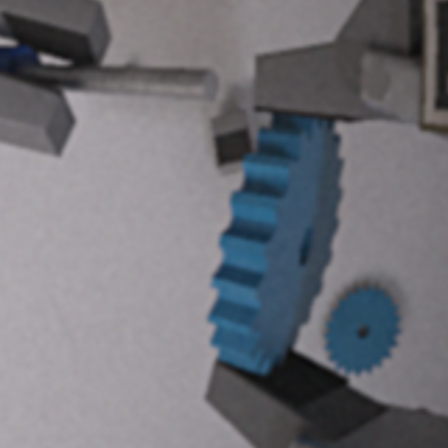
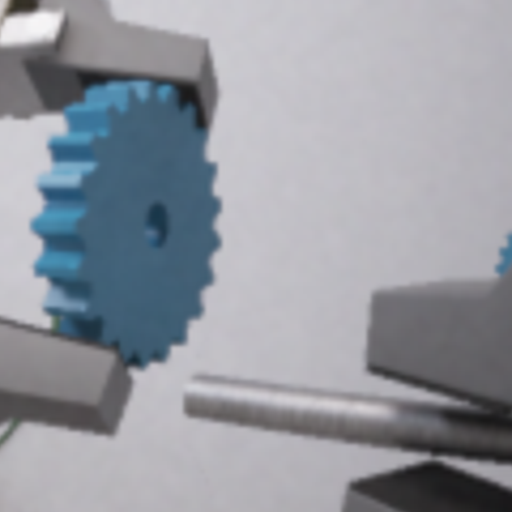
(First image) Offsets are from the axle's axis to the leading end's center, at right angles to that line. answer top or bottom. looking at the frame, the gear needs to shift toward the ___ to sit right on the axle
top
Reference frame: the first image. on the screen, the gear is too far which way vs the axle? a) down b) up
a
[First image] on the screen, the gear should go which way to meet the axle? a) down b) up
b
